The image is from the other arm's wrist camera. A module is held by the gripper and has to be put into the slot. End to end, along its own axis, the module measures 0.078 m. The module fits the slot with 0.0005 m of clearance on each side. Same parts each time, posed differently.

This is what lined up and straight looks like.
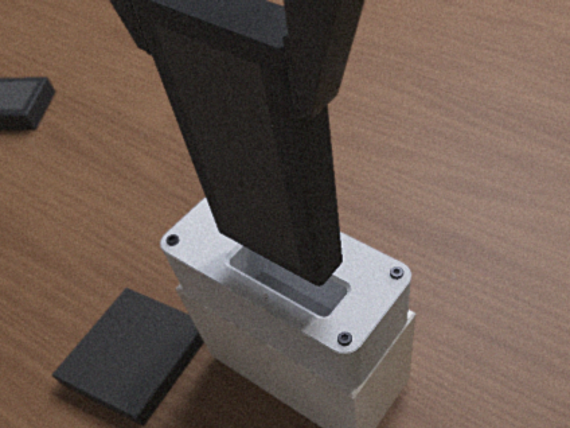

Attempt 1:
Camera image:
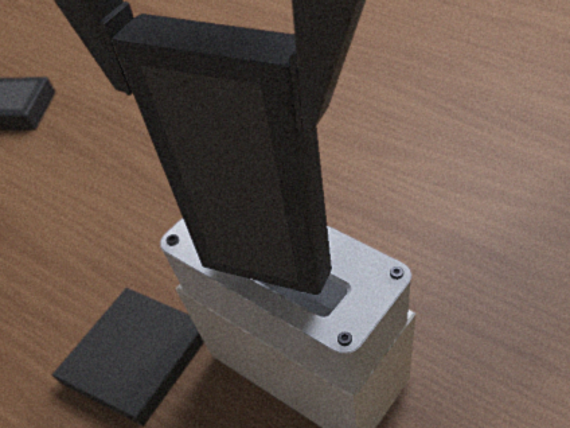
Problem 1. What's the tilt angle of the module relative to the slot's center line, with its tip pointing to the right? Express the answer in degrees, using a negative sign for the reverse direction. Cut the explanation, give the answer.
-1
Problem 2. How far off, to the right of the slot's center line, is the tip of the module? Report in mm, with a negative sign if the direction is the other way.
-6
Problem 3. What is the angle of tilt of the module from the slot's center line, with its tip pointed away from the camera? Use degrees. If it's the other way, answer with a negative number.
-3
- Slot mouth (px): (286, 273)
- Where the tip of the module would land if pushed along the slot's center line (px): (270, 280)
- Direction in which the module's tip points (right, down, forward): [0.04, 0.58, 0.82]

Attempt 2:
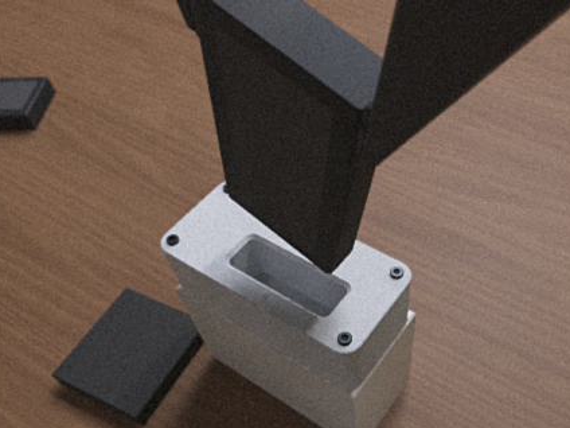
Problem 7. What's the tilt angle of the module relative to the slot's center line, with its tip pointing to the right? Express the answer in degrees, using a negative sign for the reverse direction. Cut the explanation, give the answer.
-6
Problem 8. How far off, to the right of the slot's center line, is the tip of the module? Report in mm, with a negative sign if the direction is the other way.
5
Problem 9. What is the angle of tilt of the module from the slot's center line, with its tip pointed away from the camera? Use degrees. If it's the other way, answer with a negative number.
16
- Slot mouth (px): (286, 273)
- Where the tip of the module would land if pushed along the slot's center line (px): (298, 260)
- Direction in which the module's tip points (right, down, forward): [-0.12, 0.30, 0.95]

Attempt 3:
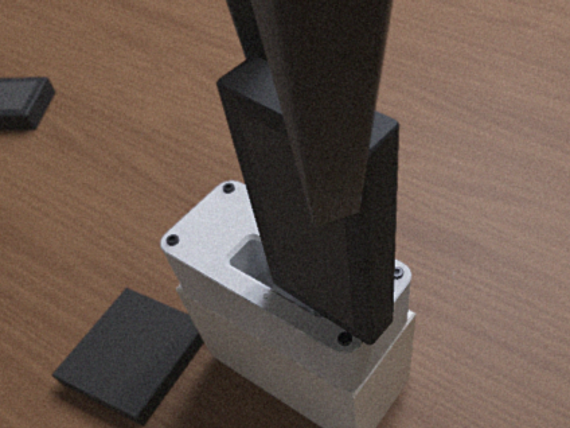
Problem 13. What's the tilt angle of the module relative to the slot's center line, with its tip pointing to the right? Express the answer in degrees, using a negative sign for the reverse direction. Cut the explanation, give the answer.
0
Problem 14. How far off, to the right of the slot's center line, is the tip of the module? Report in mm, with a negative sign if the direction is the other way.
14
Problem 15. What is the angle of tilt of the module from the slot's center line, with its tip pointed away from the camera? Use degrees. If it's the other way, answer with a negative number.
0
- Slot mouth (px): (286, 273)
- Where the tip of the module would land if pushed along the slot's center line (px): (331, 300)
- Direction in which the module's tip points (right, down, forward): [0.05, 0.53, 0.85]

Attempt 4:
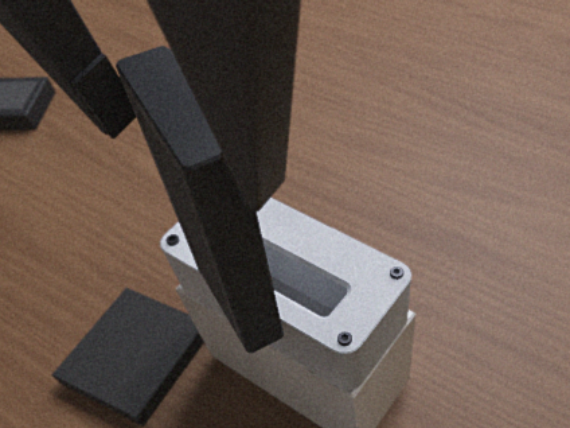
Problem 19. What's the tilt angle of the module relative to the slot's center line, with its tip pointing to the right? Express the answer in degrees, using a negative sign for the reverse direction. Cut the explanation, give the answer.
-2
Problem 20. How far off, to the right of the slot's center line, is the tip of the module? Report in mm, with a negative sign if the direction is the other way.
-18
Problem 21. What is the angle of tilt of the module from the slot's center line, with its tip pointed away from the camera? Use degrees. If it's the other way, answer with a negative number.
1
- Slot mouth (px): (286, 273)
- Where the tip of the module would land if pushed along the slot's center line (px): (239, 300)
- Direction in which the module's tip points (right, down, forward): [0.01, 0.53, 0.85]

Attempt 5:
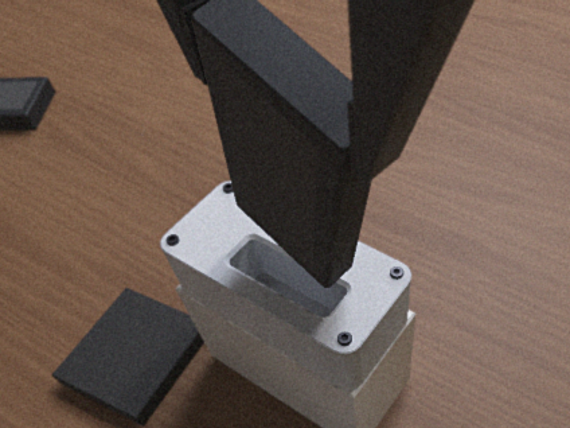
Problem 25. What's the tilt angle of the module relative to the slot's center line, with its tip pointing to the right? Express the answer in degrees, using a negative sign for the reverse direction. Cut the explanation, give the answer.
-4
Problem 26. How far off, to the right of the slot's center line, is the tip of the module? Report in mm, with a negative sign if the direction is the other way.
6
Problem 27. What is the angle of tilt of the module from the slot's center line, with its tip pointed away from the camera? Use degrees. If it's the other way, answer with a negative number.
17
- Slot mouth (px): (286, 273)
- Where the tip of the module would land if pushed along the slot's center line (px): (299, 261)
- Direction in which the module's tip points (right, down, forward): [-0.08, 0.28, 0.96]

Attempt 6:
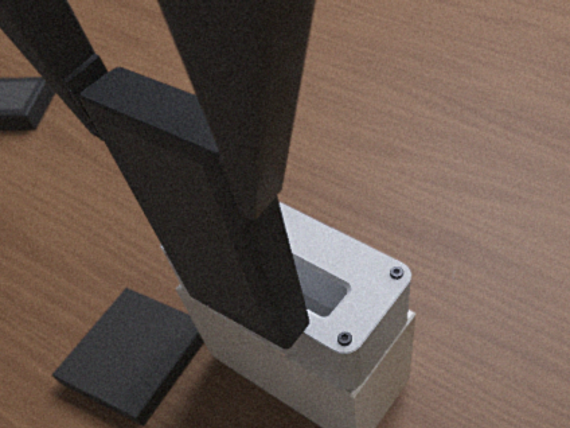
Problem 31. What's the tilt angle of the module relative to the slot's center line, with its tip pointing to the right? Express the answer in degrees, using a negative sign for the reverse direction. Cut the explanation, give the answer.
1
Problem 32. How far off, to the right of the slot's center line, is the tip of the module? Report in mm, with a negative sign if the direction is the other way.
-16
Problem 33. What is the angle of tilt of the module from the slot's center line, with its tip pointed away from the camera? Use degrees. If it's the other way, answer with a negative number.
-2
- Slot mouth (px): (286, 273)
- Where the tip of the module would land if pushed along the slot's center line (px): (249, 311)
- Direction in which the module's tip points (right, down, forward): [0.08, 0.54, 0.84]

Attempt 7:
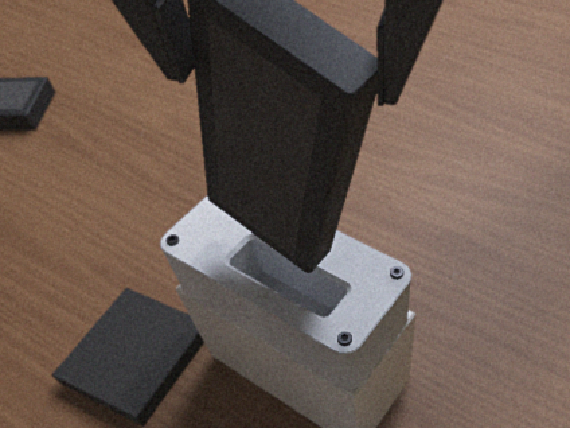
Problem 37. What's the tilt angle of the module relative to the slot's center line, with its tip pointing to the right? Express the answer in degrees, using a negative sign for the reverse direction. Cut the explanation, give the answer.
-10
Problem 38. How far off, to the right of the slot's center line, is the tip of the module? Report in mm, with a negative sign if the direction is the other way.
-1
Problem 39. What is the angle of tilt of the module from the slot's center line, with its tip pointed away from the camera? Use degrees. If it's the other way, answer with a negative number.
13
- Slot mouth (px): (286, 273)
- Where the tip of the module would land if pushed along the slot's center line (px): (277, 255)
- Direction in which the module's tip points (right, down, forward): [-0.18, 0.38, 0.91]
